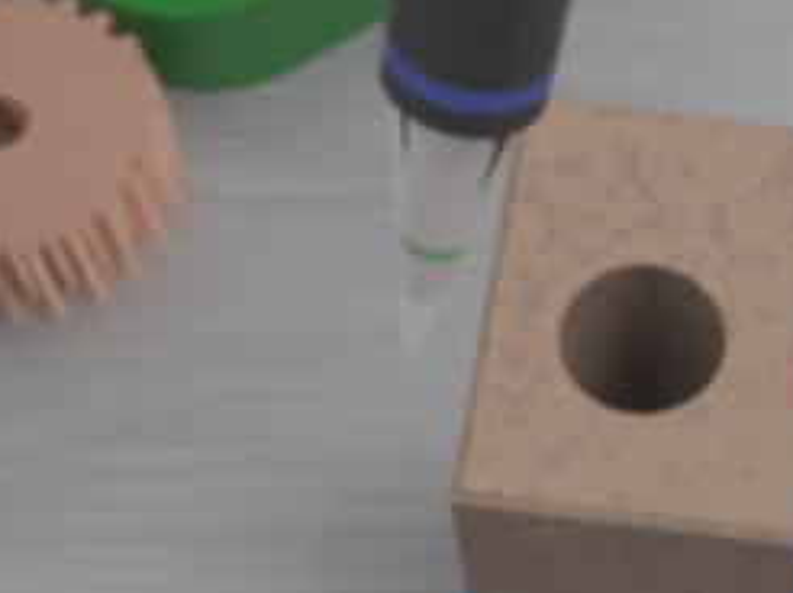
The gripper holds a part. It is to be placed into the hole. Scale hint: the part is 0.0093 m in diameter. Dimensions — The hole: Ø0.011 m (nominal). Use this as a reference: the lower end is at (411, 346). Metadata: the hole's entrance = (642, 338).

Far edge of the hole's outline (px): (633, 265)
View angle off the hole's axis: 27°
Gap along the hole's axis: 7.3 mm
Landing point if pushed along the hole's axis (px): (422, 397)
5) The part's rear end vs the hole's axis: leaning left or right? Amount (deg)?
Right, 14°
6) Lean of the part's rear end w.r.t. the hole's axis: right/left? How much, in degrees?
Right, 14°
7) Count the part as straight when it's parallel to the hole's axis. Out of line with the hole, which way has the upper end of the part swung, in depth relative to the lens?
Away from the lens
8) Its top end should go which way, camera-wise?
Toward the camera.
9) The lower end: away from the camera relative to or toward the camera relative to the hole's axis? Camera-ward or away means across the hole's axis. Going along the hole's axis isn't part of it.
Toward
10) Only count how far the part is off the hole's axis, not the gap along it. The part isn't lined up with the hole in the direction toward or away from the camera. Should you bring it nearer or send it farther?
Farther
